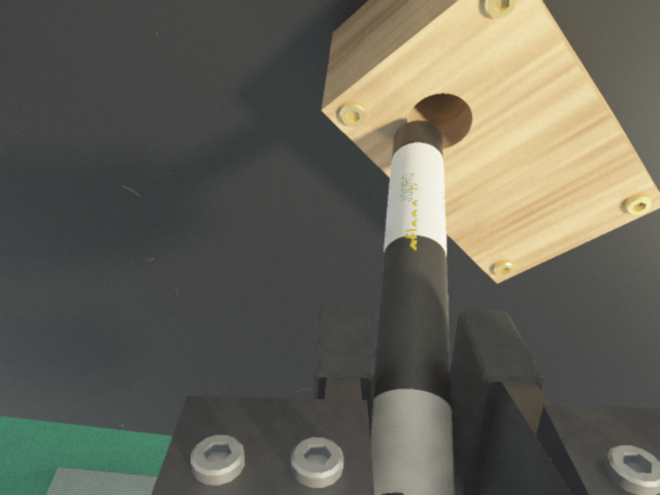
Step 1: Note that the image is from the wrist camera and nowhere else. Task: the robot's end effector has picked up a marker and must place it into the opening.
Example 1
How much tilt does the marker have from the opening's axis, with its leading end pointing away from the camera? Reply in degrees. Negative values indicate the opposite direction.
1
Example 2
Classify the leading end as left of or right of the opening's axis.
left
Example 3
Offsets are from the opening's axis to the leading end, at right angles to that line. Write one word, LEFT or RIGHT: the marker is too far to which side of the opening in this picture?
LEFT
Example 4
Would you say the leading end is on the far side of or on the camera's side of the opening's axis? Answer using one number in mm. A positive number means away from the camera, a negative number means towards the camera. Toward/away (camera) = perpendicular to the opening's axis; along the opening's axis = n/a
1.7
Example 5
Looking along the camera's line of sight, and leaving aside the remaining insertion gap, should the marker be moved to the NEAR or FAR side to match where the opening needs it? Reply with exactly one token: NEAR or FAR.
NEAR
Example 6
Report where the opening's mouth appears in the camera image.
(439, 122)
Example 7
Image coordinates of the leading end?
(417, 139)
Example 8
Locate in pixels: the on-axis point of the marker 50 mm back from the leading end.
(413, 294)
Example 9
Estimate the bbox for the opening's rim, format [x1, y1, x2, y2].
[407, 93, 472, 149]
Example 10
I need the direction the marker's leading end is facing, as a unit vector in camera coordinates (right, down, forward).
[0.13, -0.69, 0.71]
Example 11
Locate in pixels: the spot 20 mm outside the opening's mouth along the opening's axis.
(446, 171)
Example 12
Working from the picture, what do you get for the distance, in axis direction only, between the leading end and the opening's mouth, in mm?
3.3 mm
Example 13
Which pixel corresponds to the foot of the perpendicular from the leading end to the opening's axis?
(440, 129)
